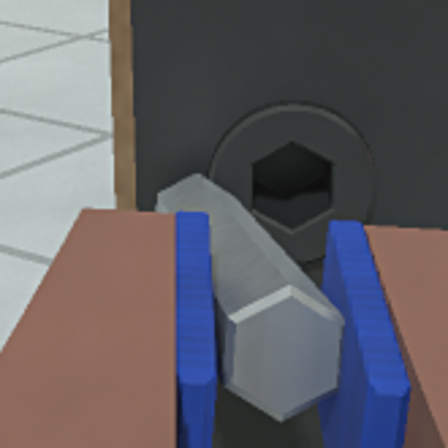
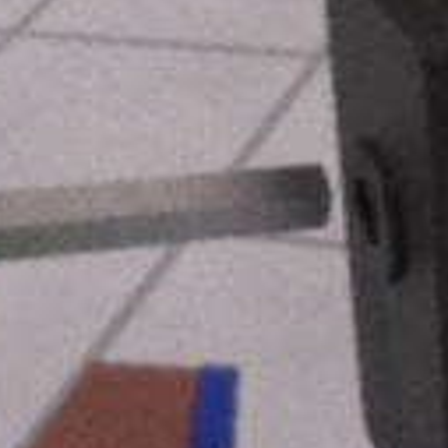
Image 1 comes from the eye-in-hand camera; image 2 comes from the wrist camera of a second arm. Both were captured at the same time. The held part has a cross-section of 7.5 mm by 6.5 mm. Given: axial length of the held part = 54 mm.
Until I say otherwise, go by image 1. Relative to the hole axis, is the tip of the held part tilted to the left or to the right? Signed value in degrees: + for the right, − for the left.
-6
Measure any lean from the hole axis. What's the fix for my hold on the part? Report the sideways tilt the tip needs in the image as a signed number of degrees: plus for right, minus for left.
6°
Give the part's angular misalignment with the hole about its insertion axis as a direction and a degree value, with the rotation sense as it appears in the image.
clockwise 5 deg
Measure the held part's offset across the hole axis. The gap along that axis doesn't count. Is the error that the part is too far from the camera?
Yes
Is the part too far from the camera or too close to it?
Too far from the camera, by 0.9 mm.
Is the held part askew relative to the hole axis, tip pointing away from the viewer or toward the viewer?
Away
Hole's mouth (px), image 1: [292, 188]
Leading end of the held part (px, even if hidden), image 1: [194, 216]
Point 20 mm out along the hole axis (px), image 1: [309, 273]
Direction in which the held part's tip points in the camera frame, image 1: [-0.10, -0.20, 0.98]
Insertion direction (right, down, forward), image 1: [-0.02, -0.39, 0.92]
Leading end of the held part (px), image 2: [320, 195]
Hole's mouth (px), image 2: [365, 213]
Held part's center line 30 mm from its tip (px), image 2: [32, 223]
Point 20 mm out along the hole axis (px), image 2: [168, 261]
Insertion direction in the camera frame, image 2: [0.94, -0.26, 0.21]
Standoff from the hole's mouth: 2.0 mm
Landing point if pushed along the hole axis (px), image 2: [338, 190]
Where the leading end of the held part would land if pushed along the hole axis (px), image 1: [194, 208]
